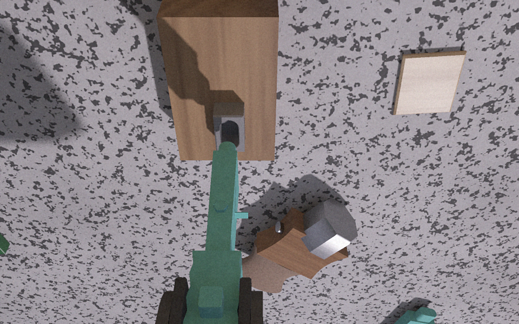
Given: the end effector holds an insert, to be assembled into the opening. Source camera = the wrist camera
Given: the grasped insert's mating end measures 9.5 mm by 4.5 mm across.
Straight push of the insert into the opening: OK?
Yes. It's lined up and straight, so slide it straight in.
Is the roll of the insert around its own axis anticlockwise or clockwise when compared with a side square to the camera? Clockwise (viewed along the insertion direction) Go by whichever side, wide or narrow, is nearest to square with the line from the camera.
Anticlockwise
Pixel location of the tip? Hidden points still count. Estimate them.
[227, 154]
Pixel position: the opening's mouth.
[229, 135]
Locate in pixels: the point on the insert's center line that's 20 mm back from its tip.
[223, 214]
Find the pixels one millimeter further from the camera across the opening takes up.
2.8
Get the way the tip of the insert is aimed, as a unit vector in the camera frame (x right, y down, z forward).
[0.00, -0.69, 0.72]
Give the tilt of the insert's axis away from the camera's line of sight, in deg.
43
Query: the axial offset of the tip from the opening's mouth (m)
0.0077
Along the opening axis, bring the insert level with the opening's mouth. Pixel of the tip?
[229, 135]
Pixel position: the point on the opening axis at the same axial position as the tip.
[227, 154]
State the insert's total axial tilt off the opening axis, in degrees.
0
